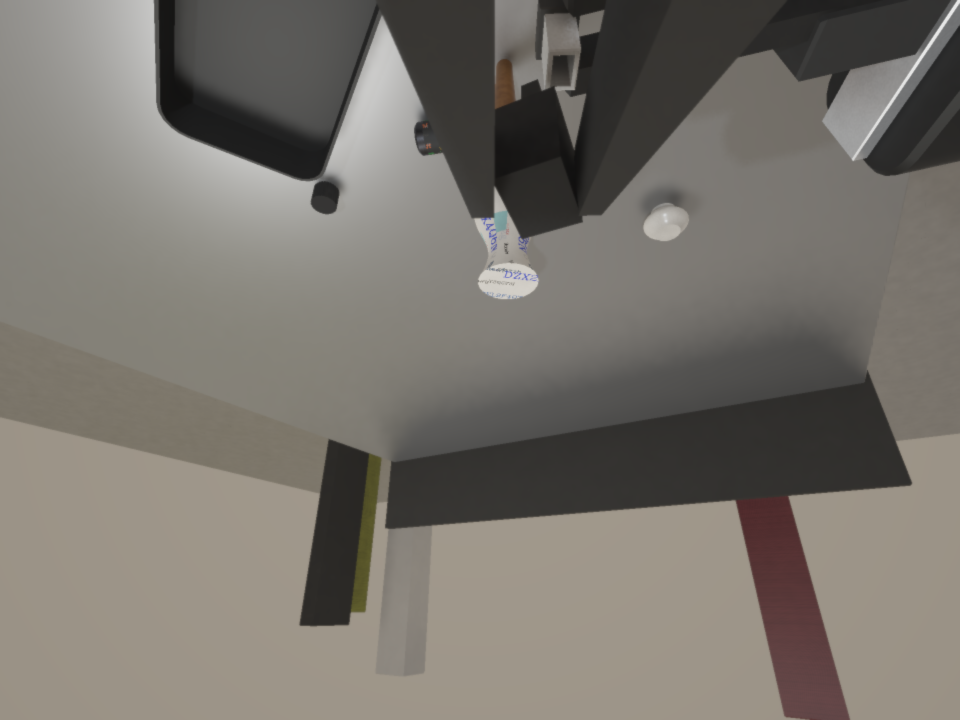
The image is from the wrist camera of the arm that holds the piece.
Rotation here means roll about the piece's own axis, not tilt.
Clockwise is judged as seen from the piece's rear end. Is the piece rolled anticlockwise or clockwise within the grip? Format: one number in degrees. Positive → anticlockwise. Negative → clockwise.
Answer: 22
